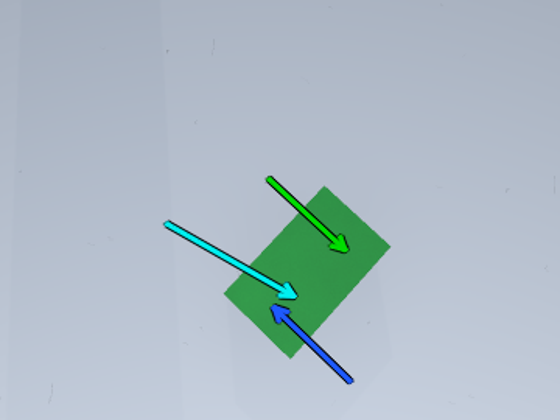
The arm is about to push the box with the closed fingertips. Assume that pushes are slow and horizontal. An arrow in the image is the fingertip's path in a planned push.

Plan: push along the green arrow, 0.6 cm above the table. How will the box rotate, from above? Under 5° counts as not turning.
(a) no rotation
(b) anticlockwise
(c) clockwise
c
